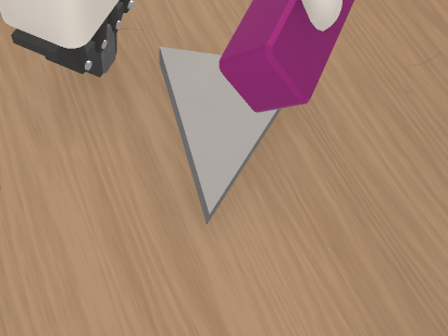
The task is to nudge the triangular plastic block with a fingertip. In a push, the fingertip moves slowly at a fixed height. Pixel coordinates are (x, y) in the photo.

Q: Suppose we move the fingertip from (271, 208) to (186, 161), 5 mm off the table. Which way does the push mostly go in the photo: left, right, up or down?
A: left

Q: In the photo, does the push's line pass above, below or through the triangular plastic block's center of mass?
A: Below it

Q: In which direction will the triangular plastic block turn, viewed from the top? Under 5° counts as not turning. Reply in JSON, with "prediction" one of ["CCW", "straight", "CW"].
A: {"prediction": "CW"}
